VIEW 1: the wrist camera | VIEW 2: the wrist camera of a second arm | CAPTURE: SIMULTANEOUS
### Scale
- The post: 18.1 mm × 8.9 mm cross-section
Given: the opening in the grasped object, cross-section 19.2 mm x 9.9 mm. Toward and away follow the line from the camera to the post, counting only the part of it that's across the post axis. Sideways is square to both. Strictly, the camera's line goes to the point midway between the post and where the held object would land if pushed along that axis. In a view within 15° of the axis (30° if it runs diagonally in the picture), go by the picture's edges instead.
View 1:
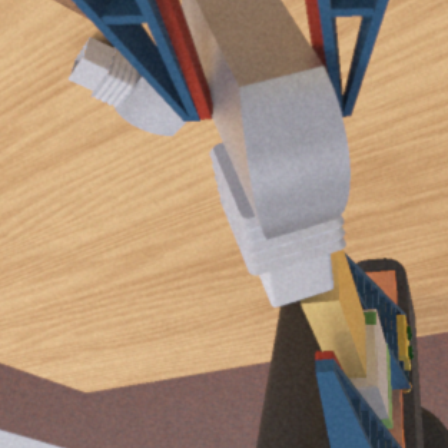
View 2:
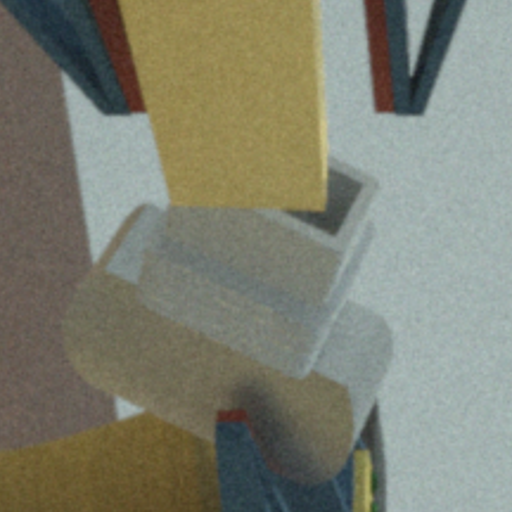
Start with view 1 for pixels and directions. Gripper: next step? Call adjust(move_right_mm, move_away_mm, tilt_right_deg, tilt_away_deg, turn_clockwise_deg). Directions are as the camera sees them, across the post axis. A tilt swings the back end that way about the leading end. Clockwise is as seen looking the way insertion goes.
adjust(6.4, 0.8, -10, -11, 21)

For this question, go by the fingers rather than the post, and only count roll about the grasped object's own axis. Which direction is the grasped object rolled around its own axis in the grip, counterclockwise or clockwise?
Counterclockwise

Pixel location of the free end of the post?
(319, 267)

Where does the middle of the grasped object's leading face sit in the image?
(287, 262)

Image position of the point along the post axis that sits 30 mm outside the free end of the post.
(293, 196)

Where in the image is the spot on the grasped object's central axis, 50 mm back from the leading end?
(257, 73)

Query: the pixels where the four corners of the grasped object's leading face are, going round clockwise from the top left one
(243, 237), (301, 220), (335, 289), (273, 309)

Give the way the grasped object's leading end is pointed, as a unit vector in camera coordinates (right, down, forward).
[0.04, 0.68, 0.74]

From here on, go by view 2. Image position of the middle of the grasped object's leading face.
(282, 176)

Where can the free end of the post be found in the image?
(250, 176)

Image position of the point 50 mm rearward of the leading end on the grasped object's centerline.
(224, 369)

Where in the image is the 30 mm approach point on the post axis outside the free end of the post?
(268, 295)

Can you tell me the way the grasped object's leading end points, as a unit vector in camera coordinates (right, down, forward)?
[0.29, -0.48, -0.83]

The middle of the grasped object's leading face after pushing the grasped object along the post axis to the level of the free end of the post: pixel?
(277, 137)

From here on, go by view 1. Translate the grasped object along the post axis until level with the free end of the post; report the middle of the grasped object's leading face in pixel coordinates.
(295, 280)

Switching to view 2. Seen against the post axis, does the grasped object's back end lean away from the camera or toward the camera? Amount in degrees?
Toward, 3 degrees

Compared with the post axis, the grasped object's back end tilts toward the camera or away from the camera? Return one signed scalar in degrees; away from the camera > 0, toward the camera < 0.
-3

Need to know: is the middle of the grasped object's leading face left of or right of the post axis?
Right
